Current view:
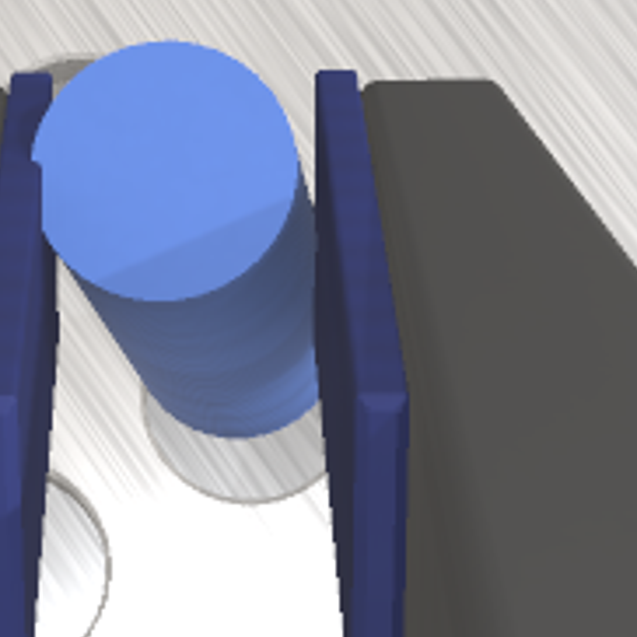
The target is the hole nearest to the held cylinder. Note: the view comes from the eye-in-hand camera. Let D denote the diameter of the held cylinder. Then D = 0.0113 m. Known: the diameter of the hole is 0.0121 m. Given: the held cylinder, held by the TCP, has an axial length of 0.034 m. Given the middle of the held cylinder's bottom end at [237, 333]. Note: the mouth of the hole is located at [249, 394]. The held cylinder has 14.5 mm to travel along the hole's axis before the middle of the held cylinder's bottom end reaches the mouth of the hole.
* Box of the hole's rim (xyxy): [145, 292, 352, 498]
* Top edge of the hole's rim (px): [248, 292]
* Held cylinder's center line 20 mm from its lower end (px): [198, 246]
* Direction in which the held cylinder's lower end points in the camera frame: [0.13, 0.32, 0.94]
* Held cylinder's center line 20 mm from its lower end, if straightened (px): [244, 258]
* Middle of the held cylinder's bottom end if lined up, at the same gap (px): [254, 352]
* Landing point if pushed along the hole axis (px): [233, 377]
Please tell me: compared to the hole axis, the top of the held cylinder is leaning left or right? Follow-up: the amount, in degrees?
6 degrees left
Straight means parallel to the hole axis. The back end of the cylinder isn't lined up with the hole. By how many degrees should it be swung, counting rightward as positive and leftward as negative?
+6°
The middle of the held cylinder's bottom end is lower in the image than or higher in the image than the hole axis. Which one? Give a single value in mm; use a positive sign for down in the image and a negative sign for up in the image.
-1
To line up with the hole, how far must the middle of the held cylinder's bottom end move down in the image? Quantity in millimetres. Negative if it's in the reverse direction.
1
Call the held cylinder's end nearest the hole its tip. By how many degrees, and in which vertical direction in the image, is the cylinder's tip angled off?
2° down
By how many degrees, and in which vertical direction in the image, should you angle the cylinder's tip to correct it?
2° up
